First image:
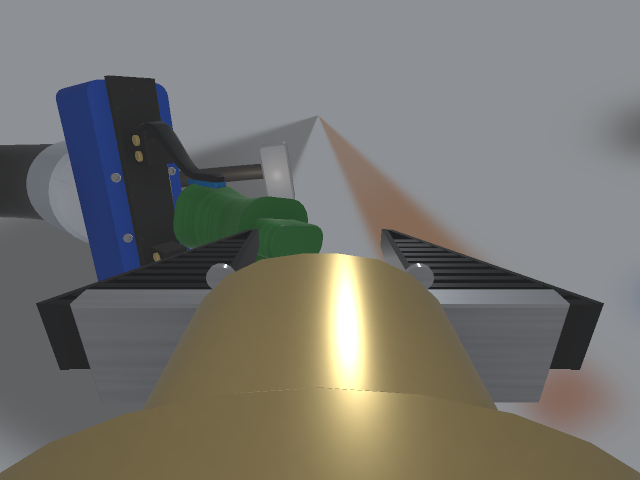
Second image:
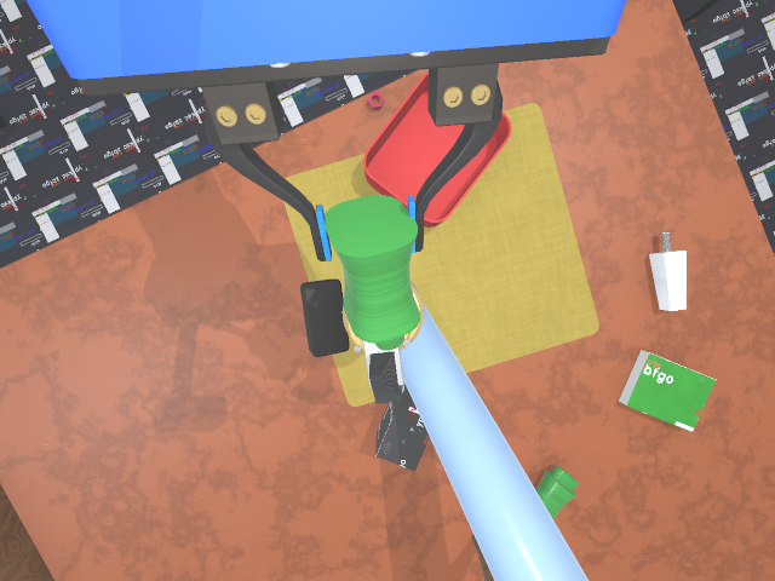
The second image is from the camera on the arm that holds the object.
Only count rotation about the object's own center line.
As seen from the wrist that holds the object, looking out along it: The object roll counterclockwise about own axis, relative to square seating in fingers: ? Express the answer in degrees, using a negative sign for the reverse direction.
14
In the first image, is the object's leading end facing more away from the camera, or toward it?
Toward
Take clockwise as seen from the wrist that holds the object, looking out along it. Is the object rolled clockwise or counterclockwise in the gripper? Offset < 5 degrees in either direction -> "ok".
Counterclockwise
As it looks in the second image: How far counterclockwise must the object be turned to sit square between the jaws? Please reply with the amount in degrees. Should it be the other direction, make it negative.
-14
